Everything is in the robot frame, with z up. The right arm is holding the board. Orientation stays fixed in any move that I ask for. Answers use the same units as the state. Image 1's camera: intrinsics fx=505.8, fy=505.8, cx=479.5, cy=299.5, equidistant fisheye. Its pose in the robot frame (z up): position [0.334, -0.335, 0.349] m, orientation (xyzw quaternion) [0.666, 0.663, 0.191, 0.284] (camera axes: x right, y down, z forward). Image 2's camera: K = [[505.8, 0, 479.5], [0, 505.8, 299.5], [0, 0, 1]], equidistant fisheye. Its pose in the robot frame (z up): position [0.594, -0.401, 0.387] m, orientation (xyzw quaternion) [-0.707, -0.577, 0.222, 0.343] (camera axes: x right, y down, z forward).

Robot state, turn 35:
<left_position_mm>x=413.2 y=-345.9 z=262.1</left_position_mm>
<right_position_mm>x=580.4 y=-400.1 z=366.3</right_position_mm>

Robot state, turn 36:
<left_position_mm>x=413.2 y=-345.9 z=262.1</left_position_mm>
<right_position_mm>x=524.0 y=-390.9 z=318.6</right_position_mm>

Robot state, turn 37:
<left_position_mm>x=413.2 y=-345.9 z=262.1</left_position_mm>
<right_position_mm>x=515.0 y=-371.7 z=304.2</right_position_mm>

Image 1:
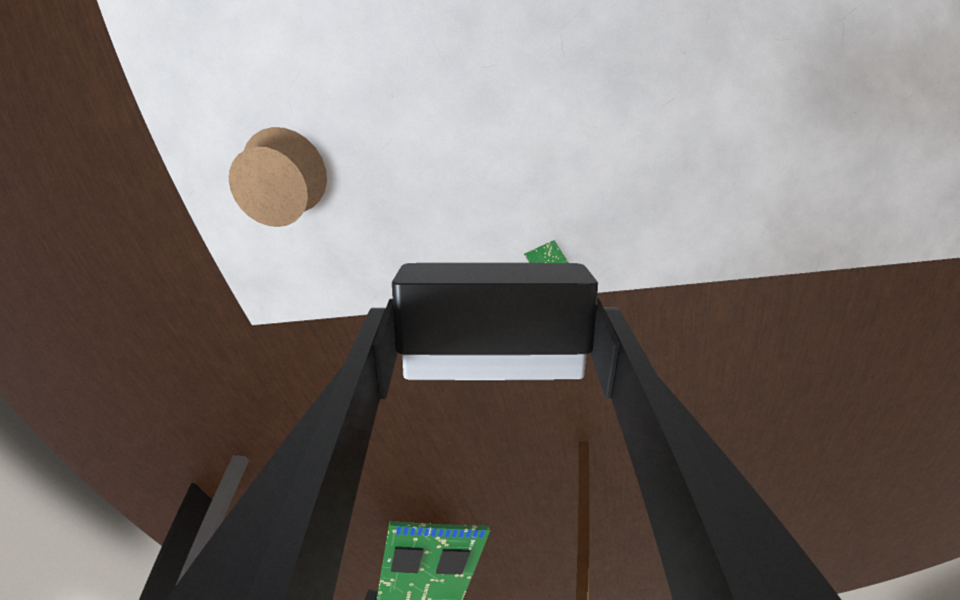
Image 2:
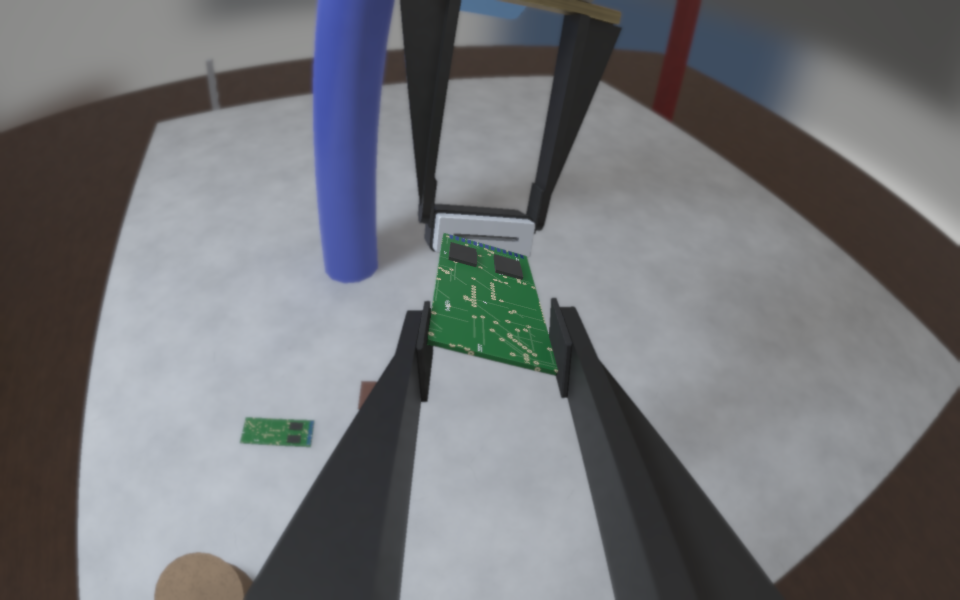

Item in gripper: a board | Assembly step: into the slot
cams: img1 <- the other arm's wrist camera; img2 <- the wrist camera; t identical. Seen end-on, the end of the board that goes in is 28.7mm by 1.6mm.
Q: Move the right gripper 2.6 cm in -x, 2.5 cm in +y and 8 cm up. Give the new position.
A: x=489.0 y=-346.7 z=384.2
